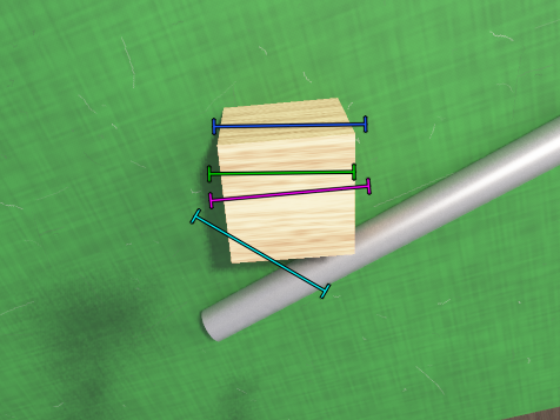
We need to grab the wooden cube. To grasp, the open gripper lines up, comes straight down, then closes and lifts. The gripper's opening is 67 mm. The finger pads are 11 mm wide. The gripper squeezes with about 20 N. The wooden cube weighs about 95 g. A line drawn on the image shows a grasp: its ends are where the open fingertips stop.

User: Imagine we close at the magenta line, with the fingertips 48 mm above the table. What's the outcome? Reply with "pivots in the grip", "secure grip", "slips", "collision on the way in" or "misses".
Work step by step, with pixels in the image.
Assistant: Open fingertips: [210, 200] and [368, 186]
Way in: clear.
The fingers overlap it by 6 mm from their tips.
Width at the pads: 53 mm
Once gripped, the pads press on it head-on.
Weight: about 95 g
Center of mass: [286, 178], 1 mm horizontally from the middle of where it's gripped
The pads can hold that.
Answer: secure grip
